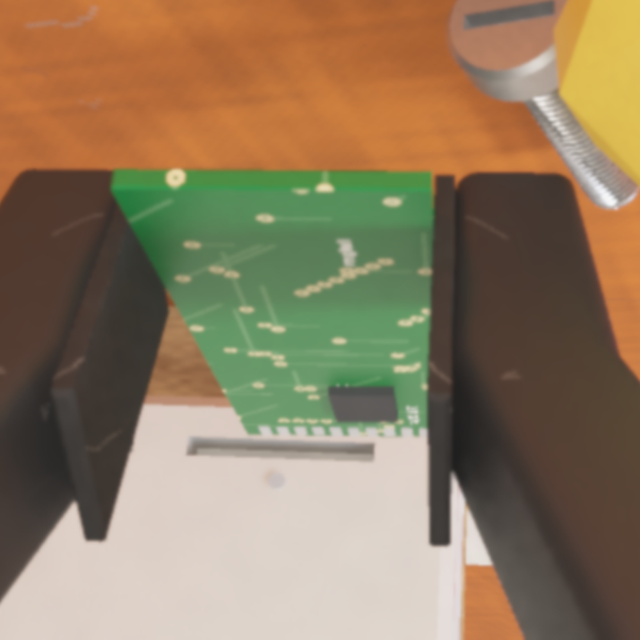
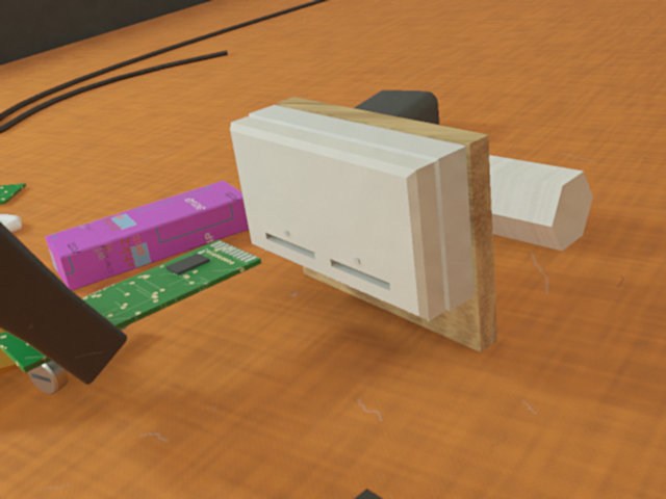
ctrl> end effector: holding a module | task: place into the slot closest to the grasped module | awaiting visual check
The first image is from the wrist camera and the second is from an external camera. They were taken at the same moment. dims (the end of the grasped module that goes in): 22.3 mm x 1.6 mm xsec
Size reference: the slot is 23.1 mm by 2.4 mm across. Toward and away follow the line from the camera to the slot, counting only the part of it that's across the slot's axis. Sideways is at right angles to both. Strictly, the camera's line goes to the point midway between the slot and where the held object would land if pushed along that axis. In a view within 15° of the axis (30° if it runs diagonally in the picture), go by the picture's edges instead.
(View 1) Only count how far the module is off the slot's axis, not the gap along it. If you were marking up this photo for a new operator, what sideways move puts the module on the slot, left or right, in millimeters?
Left, 7.9 mm
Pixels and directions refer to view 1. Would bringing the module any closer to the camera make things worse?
Yes
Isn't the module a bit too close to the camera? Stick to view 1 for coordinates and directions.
Yes
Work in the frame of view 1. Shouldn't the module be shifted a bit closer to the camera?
No
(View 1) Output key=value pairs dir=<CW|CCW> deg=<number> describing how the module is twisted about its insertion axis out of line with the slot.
dir=CCW deg=2
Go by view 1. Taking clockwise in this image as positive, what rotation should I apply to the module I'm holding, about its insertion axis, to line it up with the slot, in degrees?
+2°
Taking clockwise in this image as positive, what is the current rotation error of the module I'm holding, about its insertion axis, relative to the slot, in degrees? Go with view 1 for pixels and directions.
-2°
